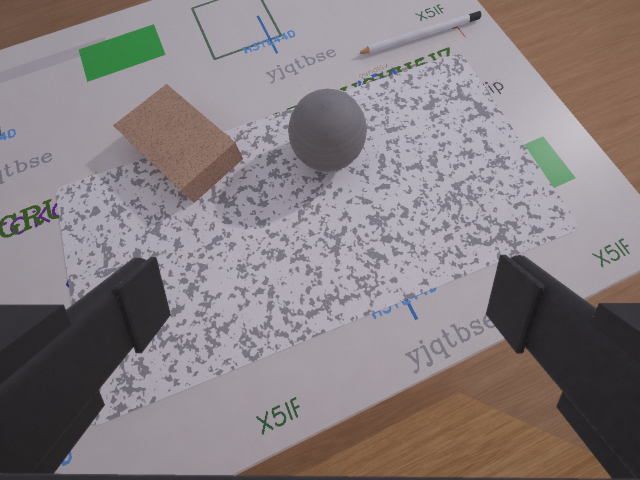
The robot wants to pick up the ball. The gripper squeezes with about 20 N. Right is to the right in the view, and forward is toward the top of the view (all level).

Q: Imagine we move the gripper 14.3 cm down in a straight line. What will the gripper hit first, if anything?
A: Nothing
